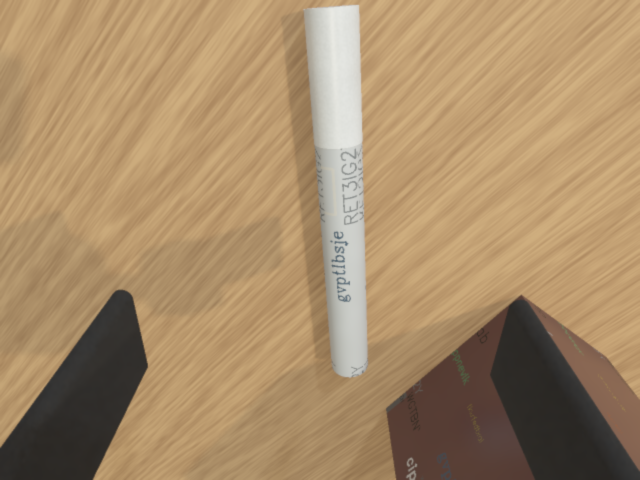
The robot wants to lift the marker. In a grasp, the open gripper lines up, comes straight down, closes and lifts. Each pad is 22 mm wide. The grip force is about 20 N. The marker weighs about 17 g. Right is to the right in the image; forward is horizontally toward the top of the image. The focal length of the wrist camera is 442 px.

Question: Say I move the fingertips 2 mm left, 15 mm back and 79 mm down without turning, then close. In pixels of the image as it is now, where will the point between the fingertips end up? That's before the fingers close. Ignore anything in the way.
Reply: [316, 227]

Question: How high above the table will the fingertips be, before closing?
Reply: 3 mm

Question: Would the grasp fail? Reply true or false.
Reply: false

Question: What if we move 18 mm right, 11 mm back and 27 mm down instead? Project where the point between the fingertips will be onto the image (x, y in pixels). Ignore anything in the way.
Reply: [385, 303]

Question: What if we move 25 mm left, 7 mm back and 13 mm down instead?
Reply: [218, 321]
